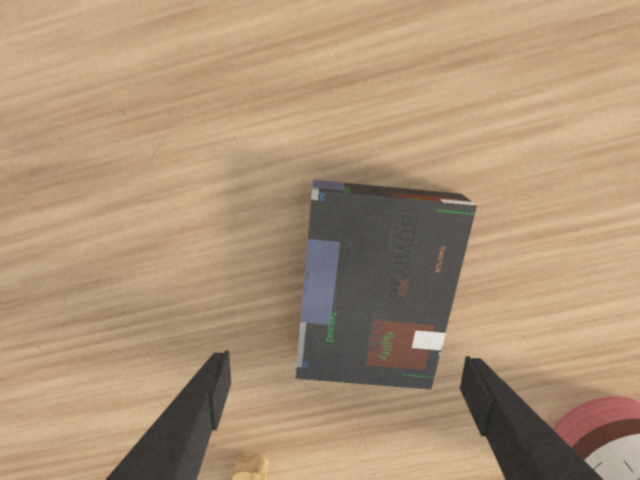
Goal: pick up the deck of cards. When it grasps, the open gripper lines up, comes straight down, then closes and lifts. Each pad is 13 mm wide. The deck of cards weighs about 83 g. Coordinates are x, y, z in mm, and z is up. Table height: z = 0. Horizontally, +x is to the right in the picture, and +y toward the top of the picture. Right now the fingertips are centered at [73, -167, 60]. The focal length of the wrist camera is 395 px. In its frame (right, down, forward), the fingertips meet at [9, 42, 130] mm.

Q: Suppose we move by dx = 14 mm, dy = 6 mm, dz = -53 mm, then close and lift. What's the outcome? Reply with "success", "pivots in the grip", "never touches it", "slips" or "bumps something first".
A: success
